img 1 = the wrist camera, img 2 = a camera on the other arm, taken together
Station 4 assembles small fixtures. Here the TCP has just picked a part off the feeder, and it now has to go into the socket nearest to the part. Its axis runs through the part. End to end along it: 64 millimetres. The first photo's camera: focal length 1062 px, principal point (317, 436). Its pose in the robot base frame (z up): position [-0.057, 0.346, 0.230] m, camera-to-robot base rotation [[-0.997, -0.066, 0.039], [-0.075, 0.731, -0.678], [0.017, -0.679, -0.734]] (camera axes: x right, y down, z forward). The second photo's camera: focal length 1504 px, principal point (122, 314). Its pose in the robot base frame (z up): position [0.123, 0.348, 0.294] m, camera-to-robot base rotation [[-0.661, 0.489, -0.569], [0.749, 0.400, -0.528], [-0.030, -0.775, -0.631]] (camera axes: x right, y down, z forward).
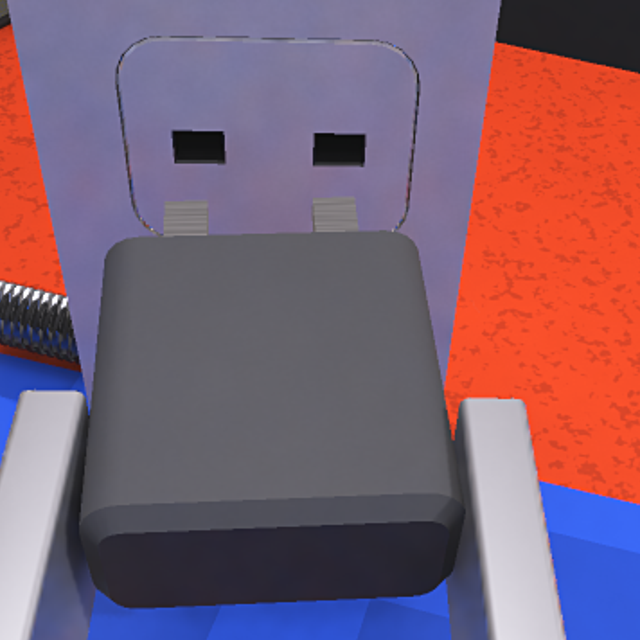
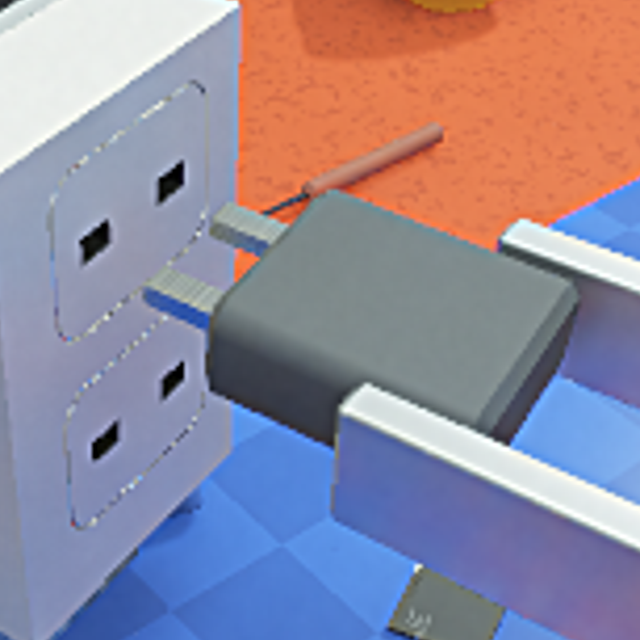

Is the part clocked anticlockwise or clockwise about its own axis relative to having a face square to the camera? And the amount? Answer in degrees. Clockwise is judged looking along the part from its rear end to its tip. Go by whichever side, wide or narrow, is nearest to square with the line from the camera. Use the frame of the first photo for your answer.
clockwise, 1 degree

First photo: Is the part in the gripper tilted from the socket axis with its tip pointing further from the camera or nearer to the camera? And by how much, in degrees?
nearer, 3 degrees

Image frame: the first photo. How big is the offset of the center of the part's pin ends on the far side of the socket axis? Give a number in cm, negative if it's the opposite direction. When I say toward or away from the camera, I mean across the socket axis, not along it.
0.3

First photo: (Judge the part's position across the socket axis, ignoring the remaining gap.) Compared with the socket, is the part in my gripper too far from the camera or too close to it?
It's too far from the camera.
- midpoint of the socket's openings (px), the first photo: (269, 148)
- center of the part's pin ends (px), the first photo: (260, 207)
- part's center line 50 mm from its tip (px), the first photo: (271, 471)
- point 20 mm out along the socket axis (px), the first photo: (263, 225)
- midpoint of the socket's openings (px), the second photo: (133, 212)
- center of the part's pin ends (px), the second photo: (185, 249)
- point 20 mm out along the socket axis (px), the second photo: (226, 251)
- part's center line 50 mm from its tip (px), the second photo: (448, 362)
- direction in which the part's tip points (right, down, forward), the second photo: [-0.83, -0.38, 0.40]
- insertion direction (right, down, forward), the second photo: [-0.79, -0.37, 0.49]
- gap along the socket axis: 1.2 cm
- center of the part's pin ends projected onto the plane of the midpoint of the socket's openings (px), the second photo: (131, 226)
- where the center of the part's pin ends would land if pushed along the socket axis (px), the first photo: (263, 163)

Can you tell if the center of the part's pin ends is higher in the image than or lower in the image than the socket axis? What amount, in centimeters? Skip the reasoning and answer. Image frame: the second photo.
lower, 0.3 cm
